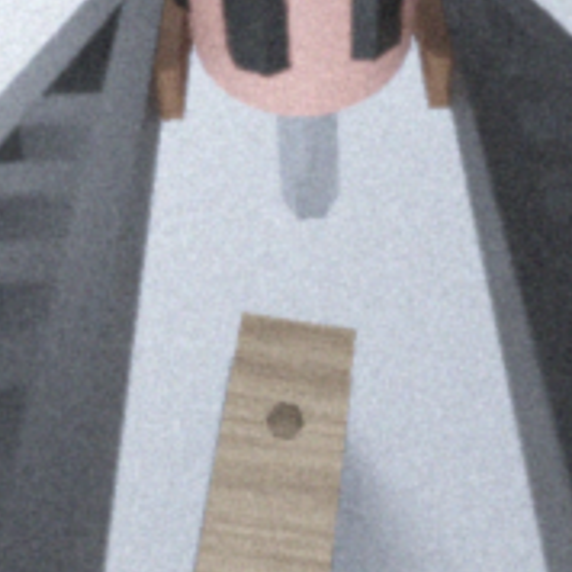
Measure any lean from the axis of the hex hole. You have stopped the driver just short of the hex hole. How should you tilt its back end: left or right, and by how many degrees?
Right, 5.2°
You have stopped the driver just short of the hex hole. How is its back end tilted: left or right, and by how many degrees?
Left, 5.2°
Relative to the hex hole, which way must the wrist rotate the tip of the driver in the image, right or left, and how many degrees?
Left, 5.2 degrees
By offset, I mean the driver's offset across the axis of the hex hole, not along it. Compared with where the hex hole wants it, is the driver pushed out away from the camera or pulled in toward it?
Pushed out
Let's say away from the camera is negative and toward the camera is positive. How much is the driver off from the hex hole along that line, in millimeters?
-2.2 mm
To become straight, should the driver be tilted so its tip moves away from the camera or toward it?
It should be tilted so its tip moves away from the camera.
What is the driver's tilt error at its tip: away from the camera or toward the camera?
The tip is off by 3.1° toward the camera.
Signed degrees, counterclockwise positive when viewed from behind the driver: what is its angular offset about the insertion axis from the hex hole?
+9.9
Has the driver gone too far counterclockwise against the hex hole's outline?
Yes
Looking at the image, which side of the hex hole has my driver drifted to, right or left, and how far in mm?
Left, 1.3 mm
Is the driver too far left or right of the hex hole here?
left
